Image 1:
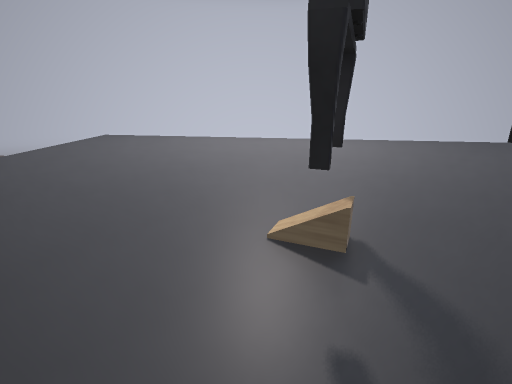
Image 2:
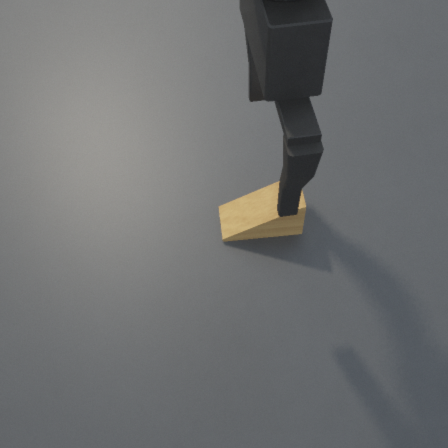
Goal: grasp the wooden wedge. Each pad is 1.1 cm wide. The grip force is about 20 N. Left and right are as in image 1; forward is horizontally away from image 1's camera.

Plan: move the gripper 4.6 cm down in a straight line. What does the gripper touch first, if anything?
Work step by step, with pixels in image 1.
Path of the gripper's tip: (329, 155) to (323, 216)
Height above the table: 5.9 cm to 1.3 cm
Nothing is in the way.
Answer: Nothing
